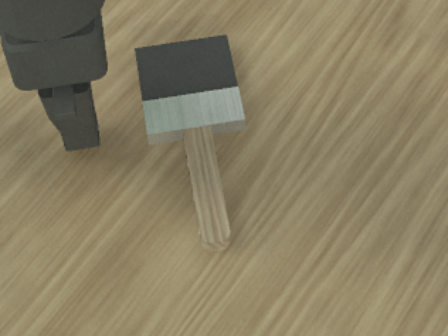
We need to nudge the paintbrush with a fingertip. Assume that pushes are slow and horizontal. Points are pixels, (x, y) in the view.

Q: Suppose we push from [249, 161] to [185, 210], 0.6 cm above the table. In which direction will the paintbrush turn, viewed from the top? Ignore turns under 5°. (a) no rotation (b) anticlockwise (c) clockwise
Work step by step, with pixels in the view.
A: In the view, it goes mostly left.
The center of mass is at [194, 118].
The push's line passes below the center of mass.
Pushing left, below the center of mass, turns it clockwise.
Answer: c
